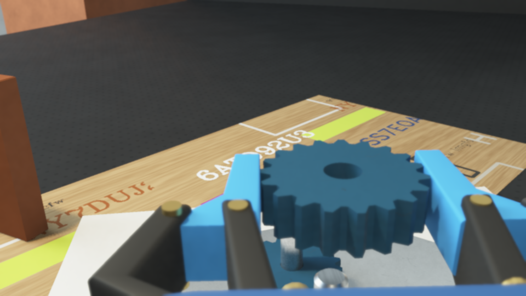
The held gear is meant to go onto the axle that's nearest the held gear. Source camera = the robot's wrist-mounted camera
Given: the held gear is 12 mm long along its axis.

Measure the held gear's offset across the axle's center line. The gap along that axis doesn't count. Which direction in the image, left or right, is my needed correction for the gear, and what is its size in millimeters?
Left, 2.0 mm

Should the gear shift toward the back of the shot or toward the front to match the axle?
Toward the front
